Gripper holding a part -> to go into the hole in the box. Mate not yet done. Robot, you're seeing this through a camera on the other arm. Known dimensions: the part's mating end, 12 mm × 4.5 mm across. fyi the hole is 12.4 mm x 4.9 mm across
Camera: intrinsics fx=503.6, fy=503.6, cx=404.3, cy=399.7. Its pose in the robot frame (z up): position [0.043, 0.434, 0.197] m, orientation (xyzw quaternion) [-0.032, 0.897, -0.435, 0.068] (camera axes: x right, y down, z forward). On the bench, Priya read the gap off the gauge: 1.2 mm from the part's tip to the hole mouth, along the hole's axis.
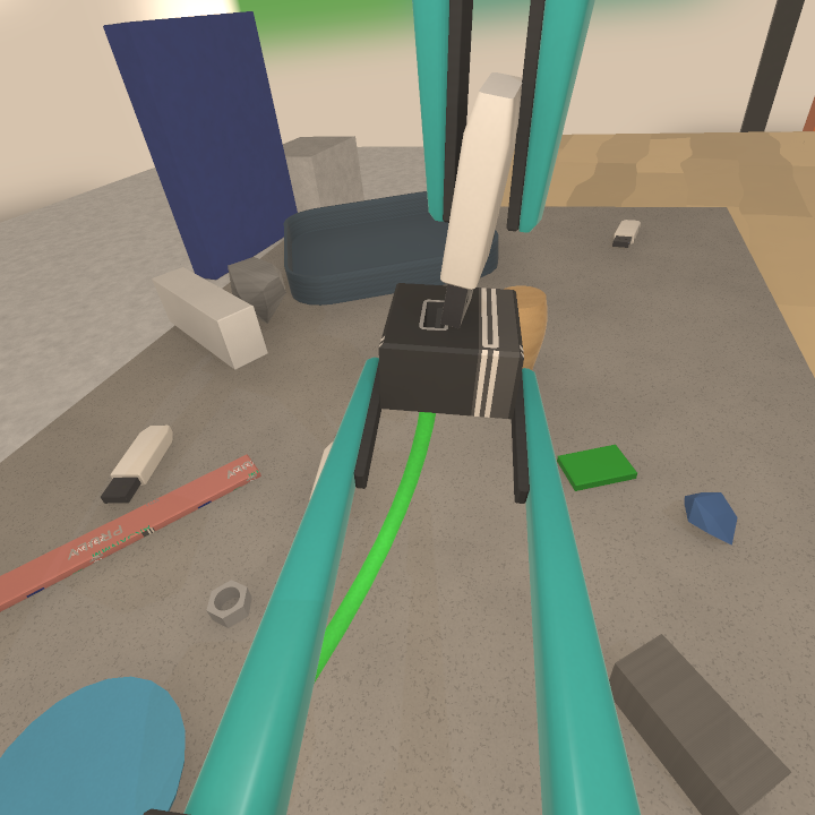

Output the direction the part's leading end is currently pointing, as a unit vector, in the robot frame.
[0.20, -0.18, -0.96]
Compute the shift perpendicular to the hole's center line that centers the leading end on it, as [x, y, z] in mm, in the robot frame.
[4.8, 0.0, 0.5]
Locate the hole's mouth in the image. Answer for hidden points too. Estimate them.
(435, 314)
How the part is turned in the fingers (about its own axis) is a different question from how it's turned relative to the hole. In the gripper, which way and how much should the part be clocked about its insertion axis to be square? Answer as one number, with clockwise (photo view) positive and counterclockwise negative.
7°
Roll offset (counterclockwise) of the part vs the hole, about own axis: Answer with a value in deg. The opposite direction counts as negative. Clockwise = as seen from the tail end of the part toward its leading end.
-11
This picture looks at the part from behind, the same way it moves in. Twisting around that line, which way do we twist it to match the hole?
Counterclockwise.
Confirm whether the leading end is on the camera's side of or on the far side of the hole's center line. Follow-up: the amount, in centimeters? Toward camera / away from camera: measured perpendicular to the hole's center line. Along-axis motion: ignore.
camera's side, 0.01 cm
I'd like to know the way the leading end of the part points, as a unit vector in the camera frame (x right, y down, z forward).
[-0.08, 0.65, 0.76]
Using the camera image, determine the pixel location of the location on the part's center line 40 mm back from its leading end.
(492, 132)
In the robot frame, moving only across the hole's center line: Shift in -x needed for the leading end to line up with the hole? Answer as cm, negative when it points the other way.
-0.48
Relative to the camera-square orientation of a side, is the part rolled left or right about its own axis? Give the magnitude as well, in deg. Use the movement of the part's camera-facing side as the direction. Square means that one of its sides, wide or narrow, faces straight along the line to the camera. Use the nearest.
left, 7°
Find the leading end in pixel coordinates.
(456, 311)
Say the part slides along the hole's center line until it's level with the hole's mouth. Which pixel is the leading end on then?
(455, 315)
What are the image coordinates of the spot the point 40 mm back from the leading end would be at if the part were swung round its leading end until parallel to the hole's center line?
(471, 118)
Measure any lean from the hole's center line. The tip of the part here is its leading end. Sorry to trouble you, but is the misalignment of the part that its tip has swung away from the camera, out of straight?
Yes
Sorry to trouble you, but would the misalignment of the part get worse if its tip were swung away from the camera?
Yes
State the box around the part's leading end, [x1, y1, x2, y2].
[440, 294, 471, 329]
